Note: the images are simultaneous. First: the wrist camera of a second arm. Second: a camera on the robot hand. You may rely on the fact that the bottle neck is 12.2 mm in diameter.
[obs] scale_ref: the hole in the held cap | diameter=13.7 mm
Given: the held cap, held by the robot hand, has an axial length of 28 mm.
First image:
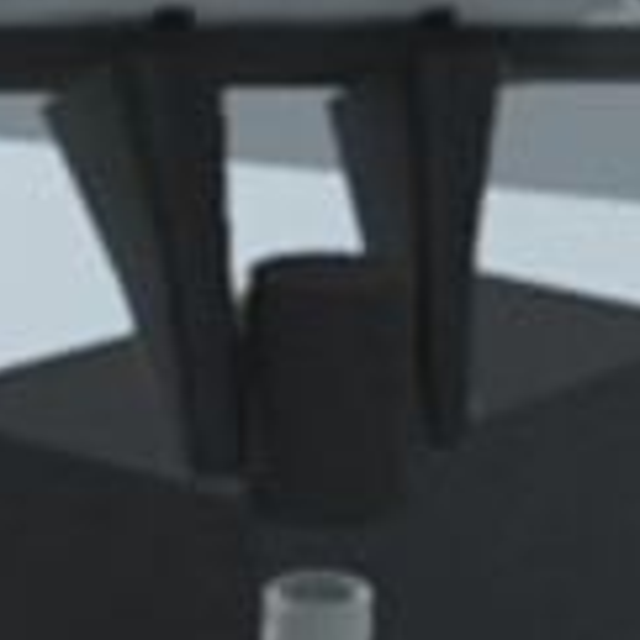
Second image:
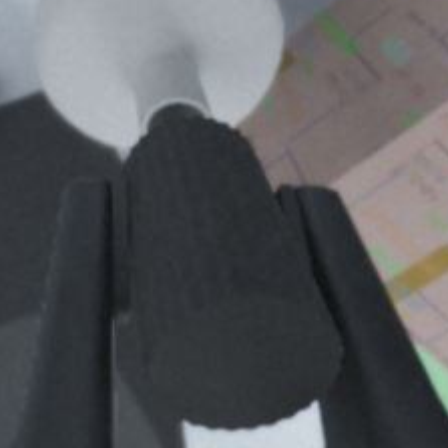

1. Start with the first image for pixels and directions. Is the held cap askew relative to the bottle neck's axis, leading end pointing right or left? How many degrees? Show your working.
Leading end at (327, 500)
20 mm back along its center line: (330, 337)
If it were straight, that would be at (334, 336)
The difference has a component of 4.0 px left
At about 8.81 px/mm, that's 4.0 / 8.81 = 0.5 mm
Its tail end leans asin(0.5 / 20) = 1° that way, so its leading end points right
So: right, 1 degree
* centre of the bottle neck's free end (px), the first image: (319, 591)
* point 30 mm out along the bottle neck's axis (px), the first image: (329, 347)
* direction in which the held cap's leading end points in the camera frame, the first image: [-0.05, 0.97, 0.24]
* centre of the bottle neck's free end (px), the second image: (177, 128)
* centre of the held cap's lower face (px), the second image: (189, 172)
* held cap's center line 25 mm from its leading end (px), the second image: (236, 338)
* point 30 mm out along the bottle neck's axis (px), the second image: (216, 289)
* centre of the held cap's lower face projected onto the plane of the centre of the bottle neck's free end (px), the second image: (177, 124)
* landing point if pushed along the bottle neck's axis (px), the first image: (323, 593)
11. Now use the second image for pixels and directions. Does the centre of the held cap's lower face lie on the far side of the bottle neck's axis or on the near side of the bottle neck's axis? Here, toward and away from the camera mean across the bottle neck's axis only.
near side
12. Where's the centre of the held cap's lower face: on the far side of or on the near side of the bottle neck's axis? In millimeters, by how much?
near side, 0.8 mm
